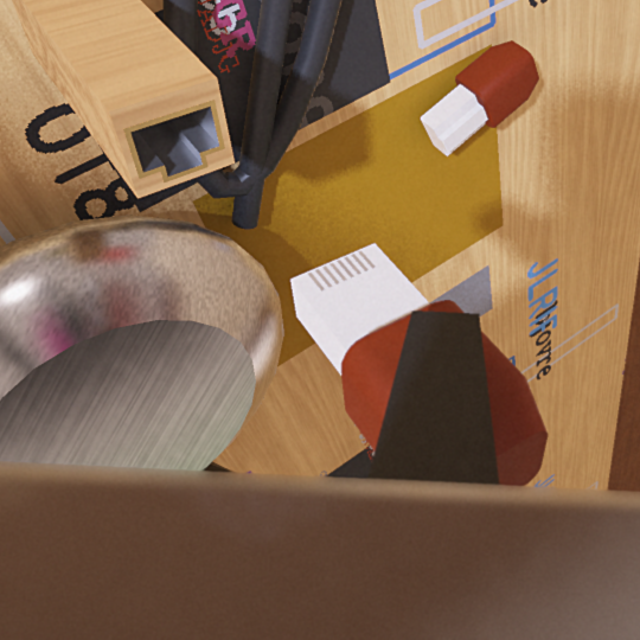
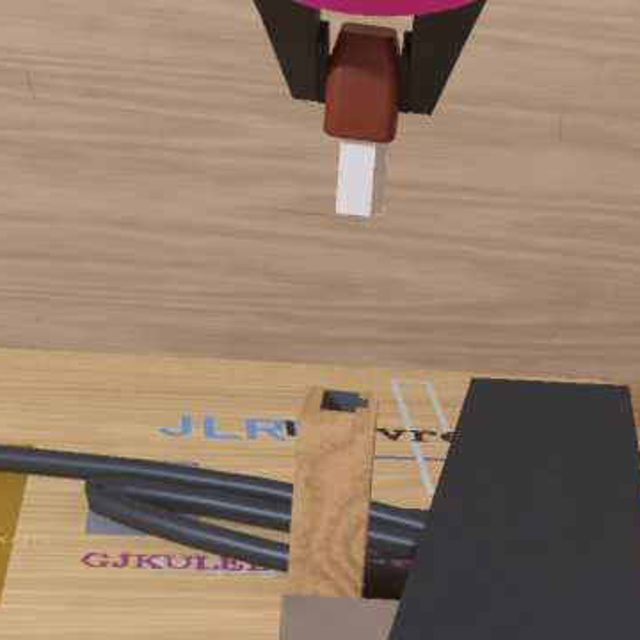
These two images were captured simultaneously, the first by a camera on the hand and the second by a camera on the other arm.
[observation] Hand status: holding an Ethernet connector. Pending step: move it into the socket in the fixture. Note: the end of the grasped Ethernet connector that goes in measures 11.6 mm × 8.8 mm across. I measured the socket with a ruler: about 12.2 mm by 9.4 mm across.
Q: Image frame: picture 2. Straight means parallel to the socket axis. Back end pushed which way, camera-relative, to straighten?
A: Away from the camera.

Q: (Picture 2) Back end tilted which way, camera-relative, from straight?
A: Toward the camera.

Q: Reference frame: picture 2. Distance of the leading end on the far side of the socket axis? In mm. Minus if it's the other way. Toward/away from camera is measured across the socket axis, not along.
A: 4.1
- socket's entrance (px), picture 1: (176, 139)
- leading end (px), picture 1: (334, 278)
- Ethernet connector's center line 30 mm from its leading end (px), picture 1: (475, 448)
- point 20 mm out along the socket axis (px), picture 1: (236, 210)
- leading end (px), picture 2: (354, 208)
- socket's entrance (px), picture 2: (339, 401)
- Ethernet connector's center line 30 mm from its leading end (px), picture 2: (366, 53)
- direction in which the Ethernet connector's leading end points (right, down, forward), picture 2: [-0.14, 0.90, 0.42]
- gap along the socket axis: 39.0 mm
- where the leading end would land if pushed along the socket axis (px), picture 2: (340, 394)
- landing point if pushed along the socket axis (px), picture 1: (202, 130)
